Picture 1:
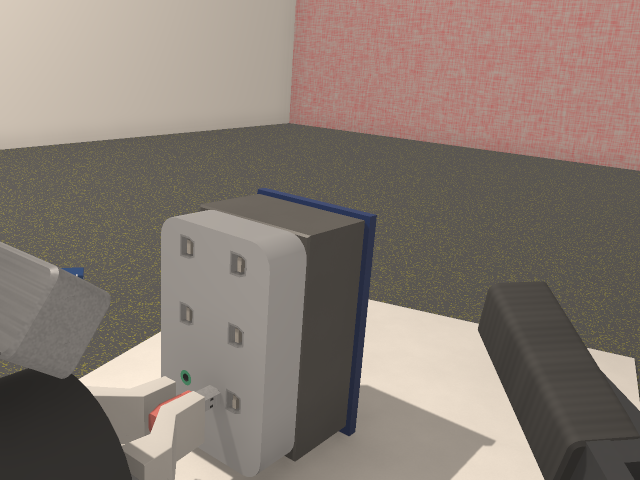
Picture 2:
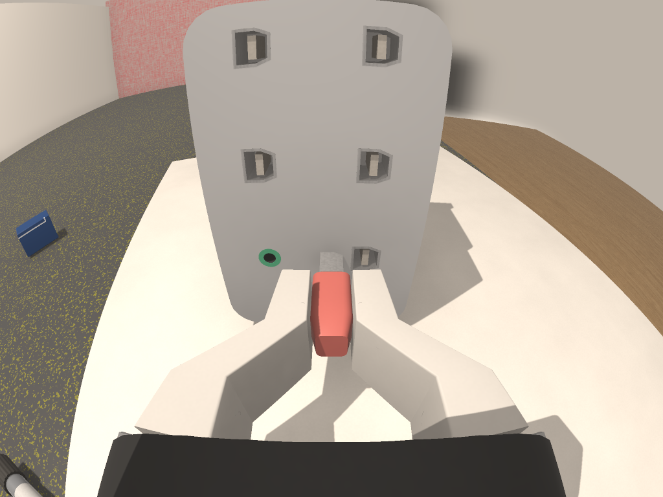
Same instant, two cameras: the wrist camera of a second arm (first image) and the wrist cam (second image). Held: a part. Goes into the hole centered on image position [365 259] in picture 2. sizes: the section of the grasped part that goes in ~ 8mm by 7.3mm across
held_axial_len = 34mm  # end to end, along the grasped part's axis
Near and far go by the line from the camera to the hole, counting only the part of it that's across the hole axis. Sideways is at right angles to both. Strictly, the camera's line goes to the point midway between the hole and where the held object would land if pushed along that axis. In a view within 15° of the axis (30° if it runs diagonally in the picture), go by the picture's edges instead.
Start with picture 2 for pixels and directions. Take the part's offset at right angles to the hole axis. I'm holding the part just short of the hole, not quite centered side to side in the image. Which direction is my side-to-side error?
Leftward.
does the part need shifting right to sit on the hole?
yes
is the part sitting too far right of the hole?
no
